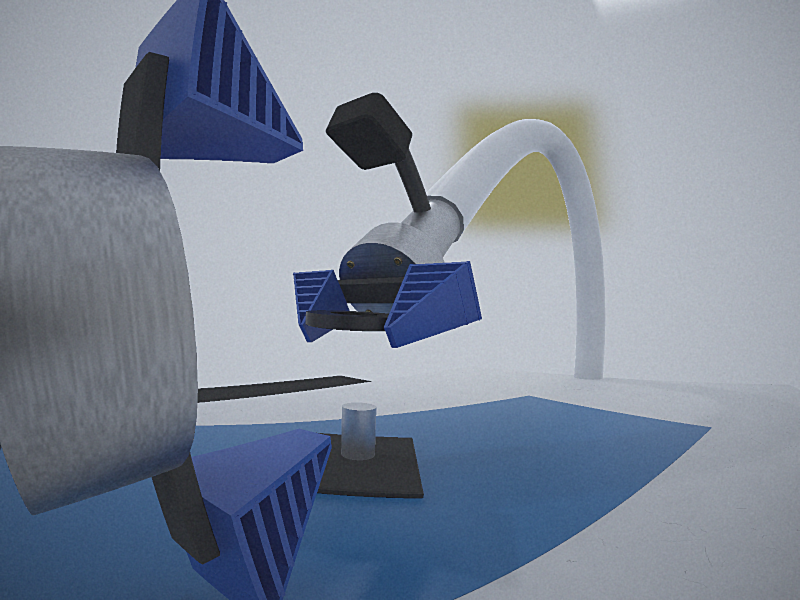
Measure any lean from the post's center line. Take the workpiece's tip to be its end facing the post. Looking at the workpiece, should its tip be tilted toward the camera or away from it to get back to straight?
toward
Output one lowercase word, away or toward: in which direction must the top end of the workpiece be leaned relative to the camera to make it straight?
away
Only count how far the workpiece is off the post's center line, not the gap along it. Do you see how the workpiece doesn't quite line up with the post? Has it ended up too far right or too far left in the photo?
It's ended up too far left.
